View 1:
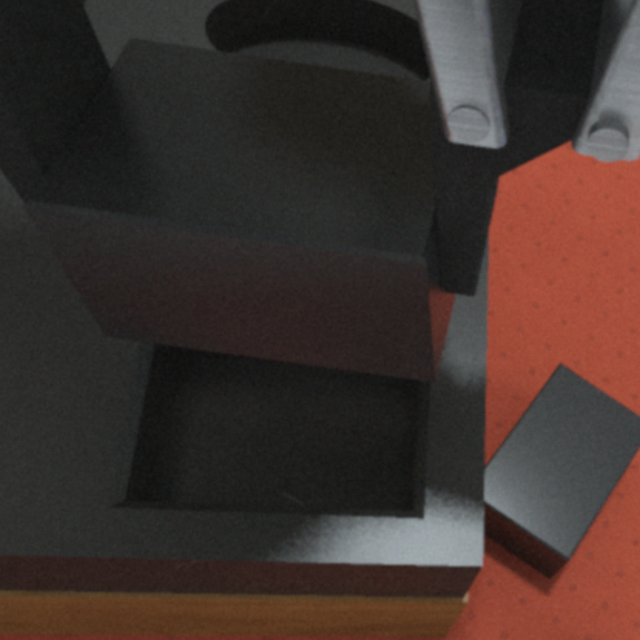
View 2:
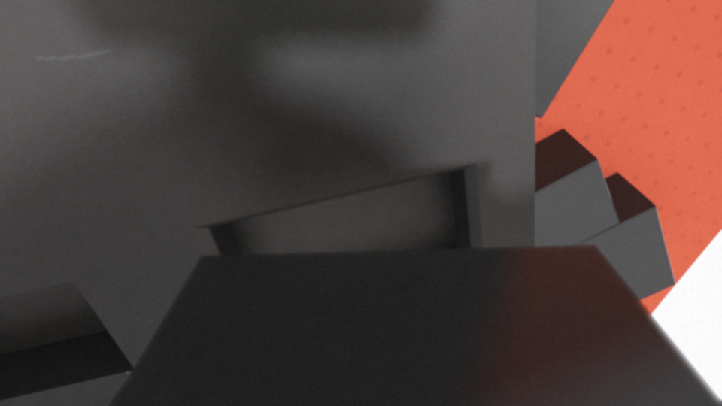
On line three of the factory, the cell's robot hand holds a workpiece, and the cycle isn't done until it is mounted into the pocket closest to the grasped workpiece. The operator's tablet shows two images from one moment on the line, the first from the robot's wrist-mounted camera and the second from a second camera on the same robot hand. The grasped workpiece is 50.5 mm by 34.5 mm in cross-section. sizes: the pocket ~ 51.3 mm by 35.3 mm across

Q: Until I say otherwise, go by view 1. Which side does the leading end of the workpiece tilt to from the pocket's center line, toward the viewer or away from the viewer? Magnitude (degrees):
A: 11° toward
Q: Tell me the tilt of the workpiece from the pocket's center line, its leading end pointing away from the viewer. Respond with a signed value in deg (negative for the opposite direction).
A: -11
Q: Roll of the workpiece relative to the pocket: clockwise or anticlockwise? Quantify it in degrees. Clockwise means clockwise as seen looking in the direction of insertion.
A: 9° clockwise
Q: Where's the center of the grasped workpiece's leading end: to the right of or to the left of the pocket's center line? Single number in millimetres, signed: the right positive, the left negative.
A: 7.6
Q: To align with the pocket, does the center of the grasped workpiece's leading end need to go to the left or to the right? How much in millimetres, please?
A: 7.6 mm left
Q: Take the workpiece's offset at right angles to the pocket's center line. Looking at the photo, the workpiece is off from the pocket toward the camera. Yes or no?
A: No
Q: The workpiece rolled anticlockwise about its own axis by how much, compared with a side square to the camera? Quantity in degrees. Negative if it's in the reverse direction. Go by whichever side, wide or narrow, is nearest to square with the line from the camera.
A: -26
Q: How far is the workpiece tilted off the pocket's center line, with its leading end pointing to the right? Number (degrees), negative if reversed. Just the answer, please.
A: 4
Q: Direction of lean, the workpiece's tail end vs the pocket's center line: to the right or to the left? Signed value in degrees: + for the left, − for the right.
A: 4
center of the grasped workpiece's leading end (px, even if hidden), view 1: [302, 276]
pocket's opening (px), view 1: [283, 413]
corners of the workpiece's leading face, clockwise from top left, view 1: [188, 184], [468, 224], [432, 380], [112, 336]
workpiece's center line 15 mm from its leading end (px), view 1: [285, 210]
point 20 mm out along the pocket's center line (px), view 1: [272, 371]
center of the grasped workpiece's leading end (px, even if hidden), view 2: [397, 351]
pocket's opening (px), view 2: [354, 271]
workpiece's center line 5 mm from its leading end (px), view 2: [398, 377]
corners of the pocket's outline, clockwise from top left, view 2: [207, 233], [467, 174], [477, 303], [261, 352]
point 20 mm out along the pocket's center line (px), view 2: [367, 344]
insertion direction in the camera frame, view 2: [-0.12, -0.54, 0.83]
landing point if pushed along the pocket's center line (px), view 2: [366, 222]
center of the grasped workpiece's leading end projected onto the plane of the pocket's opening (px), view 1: [314, 360]
